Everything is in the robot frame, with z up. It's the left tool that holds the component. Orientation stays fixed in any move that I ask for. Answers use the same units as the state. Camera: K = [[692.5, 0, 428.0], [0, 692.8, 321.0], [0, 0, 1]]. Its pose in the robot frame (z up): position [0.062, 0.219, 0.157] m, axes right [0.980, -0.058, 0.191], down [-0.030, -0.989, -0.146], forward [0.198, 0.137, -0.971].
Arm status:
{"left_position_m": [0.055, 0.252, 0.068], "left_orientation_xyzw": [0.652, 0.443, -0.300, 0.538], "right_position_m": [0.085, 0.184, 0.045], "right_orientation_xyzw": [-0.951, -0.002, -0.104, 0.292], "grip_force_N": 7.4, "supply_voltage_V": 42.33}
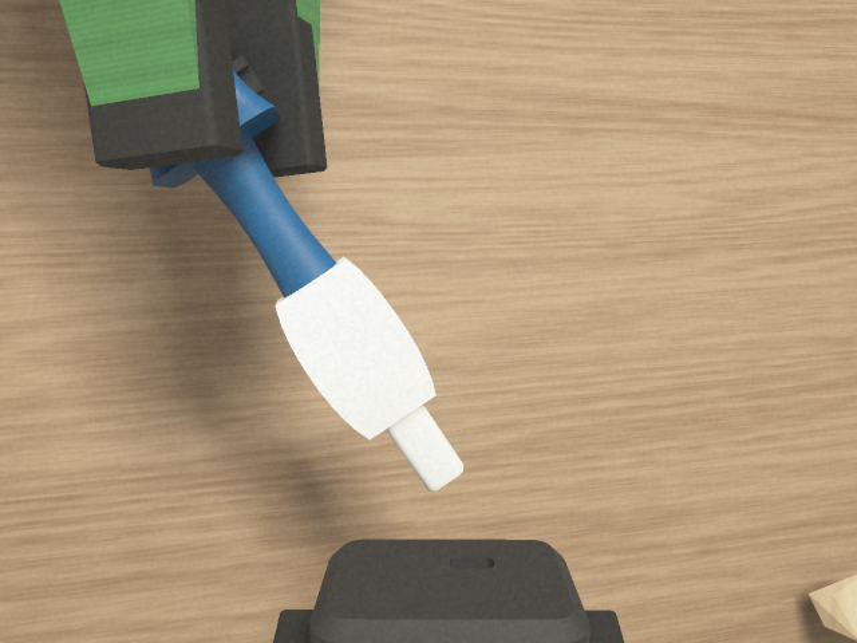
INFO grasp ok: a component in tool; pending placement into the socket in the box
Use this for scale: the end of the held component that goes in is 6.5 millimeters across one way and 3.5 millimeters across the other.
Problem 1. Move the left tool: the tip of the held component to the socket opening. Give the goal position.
[0.059, 0.239, 0.065]
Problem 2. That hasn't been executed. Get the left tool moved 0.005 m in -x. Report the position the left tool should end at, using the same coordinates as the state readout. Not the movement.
[0.050, 0.252, 0.068]
